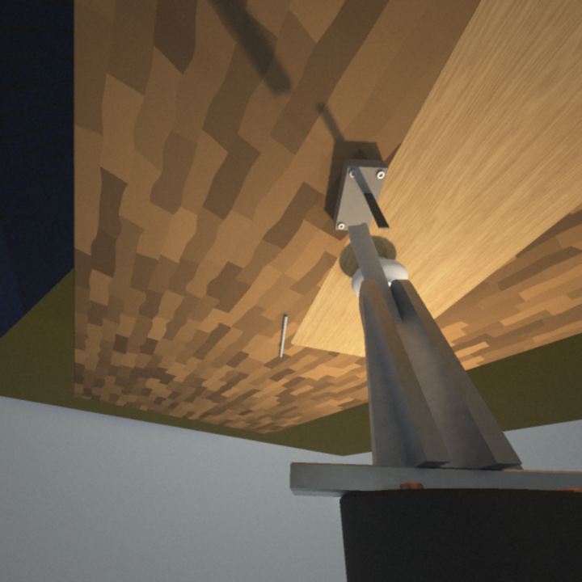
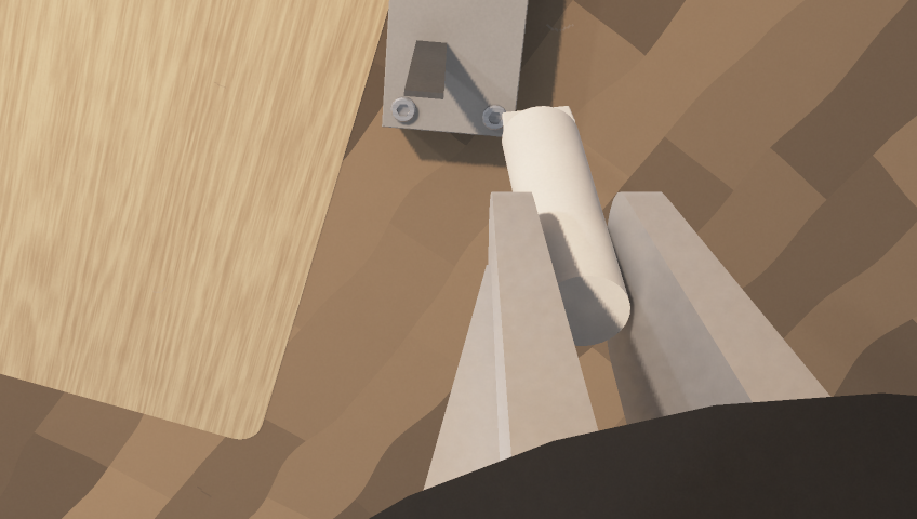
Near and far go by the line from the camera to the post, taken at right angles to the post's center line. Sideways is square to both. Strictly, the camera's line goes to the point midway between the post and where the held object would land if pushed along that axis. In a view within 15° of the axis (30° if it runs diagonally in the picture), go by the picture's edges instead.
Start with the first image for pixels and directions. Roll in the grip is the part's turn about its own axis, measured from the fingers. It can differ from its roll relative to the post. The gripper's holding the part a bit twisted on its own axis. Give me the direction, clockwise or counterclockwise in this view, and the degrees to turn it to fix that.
Clockwise, 6°
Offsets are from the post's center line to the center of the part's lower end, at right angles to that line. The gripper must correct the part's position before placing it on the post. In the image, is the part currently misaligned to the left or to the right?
To the left
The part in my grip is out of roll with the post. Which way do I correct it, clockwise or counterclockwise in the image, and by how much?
Clockwise, by 11°.
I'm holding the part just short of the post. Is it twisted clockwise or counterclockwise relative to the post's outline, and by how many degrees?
Counterclockwise, 11 degrees.
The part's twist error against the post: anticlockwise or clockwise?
The twist error is anticlockwise.
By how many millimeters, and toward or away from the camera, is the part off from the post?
14.4 mm toward the camera.
